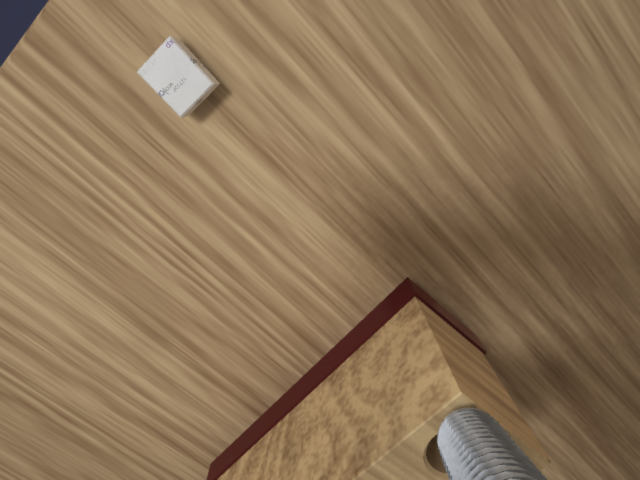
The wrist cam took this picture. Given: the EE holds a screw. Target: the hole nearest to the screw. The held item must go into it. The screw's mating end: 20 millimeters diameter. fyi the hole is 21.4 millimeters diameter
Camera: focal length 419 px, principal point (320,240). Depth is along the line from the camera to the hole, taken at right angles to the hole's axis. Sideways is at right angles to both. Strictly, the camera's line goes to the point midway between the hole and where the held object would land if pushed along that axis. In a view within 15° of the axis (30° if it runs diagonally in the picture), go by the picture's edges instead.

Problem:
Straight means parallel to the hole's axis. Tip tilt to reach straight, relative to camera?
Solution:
29° toward the camera.
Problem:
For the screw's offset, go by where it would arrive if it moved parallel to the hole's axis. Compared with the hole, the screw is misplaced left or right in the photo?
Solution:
Right
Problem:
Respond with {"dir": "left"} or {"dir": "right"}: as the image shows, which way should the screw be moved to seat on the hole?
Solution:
{"dir": "left"}
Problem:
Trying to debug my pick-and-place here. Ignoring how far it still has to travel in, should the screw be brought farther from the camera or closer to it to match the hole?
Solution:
Farther
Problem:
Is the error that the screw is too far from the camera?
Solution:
No
